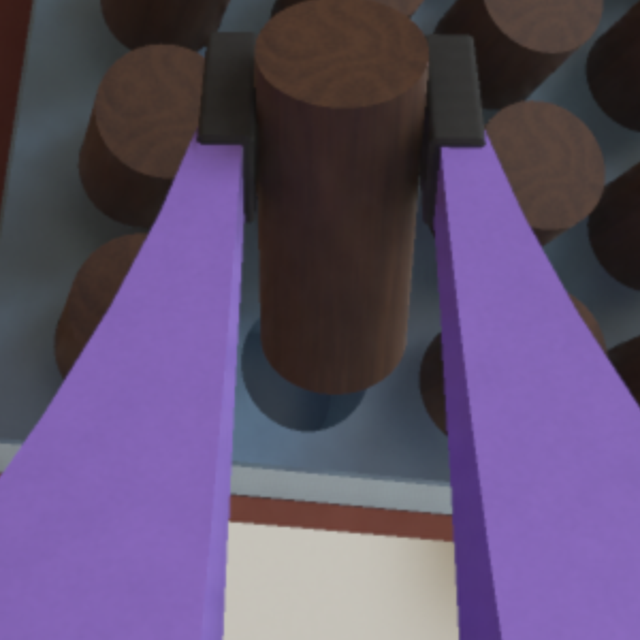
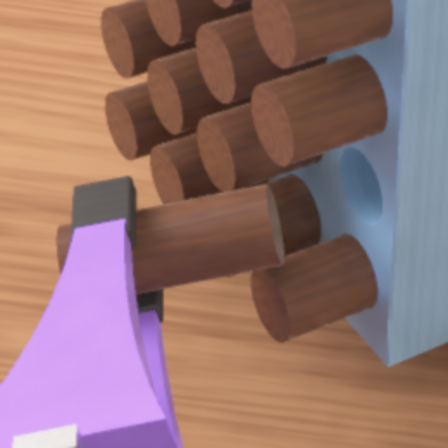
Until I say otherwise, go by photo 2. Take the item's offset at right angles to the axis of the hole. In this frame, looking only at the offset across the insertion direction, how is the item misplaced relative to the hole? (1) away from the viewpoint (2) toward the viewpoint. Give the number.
1

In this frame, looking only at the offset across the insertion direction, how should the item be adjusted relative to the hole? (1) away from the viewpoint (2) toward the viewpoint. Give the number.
2

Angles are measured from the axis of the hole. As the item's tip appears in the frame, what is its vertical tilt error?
Tip tilted down

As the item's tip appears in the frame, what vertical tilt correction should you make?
Tip tilted up

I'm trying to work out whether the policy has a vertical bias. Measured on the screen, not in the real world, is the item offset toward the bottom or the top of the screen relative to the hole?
Bottom

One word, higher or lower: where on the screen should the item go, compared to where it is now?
higher

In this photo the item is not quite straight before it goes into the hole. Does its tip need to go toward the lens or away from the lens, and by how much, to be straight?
Away from the lens, 29°

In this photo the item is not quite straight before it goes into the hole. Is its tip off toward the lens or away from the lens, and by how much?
Toward the lens, 29°

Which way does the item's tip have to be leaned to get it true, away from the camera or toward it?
Away
